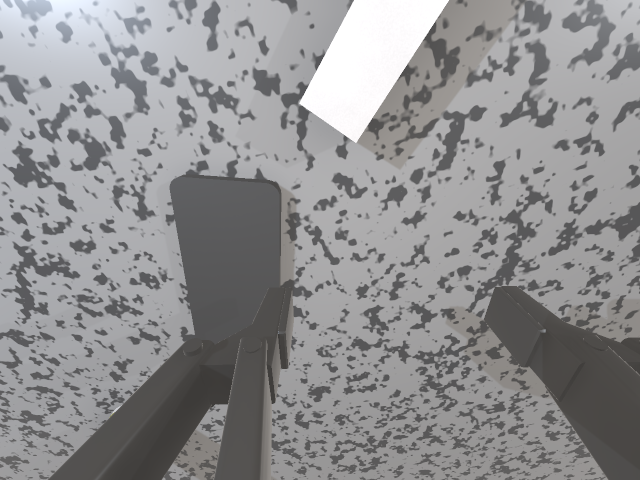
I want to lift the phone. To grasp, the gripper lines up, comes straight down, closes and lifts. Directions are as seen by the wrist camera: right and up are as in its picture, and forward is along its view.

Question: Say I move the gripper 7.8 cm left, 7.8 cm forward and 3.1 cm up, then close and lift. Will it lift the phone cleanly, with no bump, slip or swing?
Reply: No.
